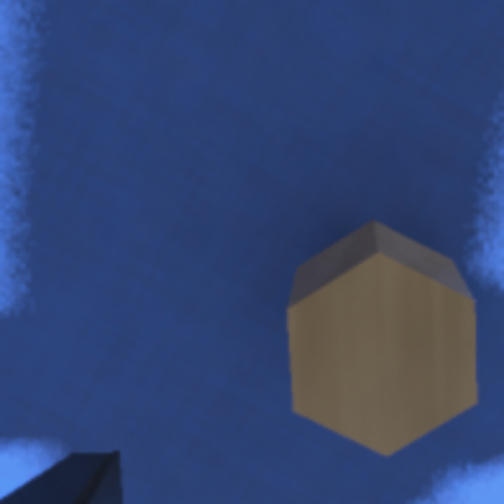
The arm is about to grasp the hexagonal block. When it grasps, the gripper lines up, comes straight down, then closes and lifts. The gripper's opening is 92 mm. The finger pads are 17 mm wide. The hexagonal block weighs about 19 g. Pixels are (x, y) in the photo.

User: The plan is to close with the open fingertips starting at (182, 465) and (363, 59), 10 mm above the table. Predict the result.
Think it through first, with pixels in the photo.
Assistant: Way in: clear.
The fingers overlap it by 22 mm from their tips.
They meet a corner or a slope.
That's too steep for friction to hold.
Answer: It slips out as the fingers close.
